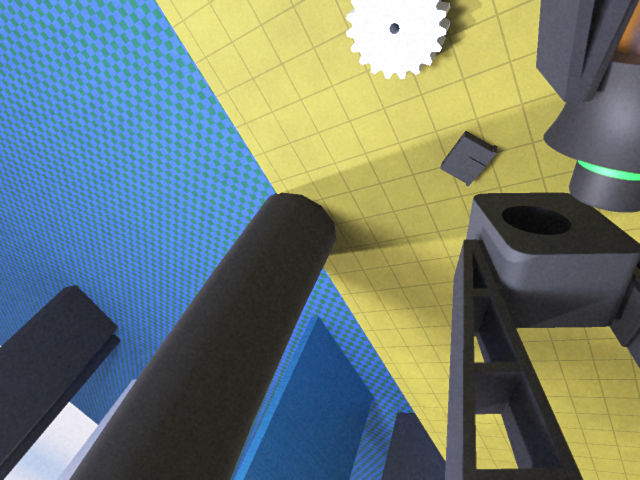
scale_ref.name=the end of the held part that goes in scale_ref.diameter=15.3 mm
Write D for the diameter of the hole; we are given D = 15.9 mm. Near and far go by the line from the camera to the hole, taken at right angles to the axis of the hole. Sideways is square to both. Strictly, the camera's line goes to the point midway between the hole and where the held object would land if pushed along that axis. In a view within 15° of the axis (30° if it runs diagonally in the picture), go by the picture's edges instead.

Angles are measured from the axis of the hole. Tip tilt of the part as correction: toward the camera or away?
As correction, the tip should be tilted 1.6° toward the camera.

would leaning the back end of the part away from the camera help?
yes

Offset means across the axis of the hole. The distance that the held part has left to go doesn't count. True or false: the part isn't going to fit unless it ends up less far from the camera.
False

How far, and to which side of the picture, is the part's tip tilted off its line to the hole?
1.5° to the left

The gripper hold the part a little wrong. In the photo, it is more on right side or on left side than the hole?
Right side
